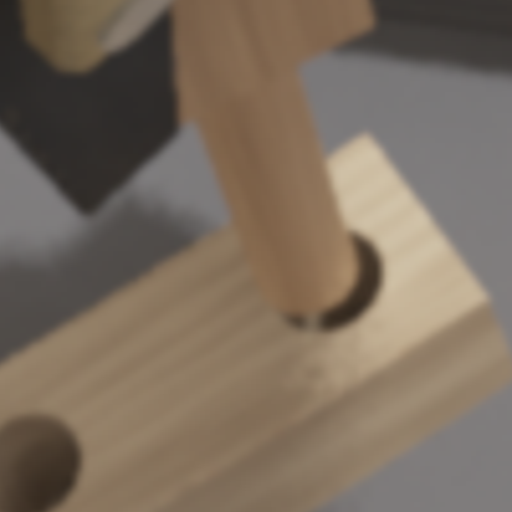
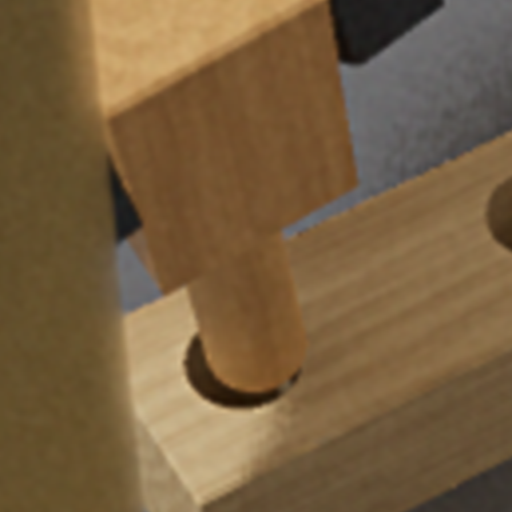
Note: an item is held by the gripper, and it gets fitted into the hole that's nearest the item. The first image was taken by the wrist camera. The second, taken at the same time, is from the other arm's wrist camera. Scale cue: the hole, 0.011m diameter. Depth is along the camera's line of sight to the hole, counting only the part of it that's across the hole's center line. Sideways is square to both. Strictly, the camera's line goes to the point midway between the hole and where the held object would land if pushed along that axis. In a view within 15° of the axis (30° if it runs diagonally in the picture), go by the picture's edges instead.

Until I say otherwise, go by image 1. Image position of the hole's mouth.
[327, 279]
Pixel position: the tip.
[307, 273]
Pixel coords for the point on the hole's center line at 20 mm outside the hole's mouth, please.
[264, 173]
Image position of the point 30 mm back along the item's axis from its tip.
[229, 47]
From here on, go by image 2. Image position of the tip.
[256, 345]
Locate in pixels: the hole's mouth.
[242, 360]
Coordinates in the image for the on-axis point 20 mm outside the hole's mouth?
[228, 224]
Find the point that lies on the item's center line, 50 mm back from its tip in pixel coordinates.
[177, 50]
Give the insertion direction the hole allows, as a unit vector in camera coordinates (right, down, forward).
[0.00, 0.56, 0.83]
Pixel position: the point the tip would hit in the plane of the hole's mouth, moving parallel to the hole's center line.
[257, 358]
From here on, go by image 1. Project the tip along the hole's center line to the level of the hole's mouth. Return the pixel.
[312, 282]
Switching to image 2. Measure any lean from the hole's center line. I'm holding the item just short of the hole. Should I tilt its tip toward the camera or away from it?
Toward the camera.
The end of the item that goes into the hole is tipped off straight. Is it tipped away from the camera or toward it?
away
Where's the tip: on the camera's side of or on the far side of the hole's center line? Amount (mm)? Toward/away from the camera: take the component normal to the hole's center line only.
0 mm
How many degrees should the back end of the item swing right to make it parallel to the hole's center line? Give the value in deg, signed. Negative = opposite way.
4
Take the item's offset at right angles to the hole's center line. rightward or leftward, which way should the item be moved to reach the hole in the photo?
leftward
